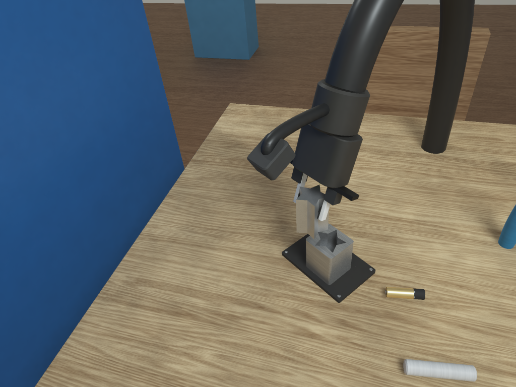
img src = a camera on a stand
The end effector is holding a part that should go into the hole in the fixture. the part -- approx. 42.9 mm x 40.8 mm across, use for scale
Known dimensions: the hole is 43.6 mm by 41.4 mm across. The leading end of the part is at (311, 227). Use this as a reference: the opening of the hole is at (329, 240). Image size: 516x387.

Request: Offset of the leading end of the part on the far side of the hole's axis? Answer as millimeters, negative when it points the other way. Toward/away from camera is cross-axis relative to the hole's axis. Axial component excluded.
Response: +3
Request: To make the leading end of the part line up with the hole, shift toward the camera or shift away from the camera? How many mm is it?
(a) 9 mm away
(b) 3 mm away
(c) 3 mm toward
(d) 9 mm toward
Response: c
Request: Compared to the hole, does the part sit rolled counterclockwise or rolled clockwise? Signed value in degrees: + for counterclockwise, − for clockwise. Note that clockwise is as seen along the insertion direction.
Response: +0.3
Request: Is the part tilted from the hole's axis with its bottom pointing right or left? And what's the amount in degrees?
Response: 0.0°
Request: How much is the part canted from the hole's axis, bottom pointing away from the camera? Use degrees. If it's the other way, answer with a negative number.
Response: 0.0
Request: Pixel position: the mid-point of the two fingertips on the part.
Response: (308, 210)
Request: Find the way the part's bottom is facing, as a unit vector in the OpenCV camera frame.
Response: [0.08, 0.75, 0.65]
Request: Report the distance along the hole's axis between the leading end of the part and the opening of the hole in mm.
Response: 21 mm
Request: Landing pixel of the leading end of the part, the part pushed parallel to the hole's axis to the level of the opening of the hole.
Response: (311, 237)
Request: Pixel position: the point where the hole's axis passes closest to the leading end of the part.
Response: (330, 229)
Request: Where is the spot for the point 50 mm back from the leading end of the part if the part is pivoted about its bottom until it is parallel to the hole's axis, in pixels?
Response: (311, 200)
